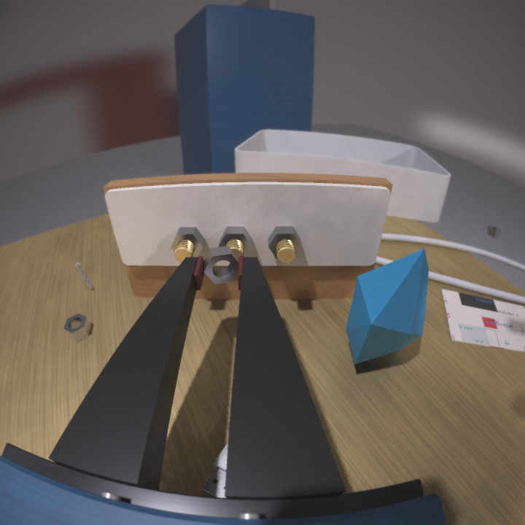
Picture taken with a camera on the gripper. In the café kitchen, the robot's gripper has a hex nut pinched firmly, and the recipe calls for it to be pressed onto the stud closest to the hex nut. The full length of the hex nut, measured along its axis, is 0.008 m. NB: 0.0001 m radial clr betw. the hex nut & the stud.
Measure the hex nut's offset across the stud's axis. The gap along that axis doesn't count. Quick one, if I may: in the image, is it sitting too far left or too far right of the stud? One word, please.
left

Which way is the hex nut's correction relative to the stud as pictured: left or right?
Right

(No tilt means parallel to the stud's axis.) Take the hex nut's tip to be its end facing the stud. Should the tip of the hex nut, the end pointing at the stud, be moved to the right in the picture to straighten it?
Yes

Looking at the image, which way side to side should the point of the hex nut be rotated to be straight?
Right

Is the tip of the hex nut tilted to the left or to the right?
The tip is tilted to the left.

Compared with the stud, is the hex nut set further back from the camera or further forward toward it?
Further back

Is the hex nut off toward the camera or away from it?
away

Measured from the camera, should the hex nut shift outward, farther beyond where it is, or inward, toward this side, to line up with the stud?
Inward

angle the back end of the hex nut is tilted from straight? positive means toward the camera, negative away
+6°

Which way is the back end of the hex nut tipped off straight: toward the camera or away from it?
The back end is tipped toward the camera.

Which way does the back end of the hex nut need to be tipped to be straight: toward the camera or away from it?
The back end needs to be tipped away from the camera.
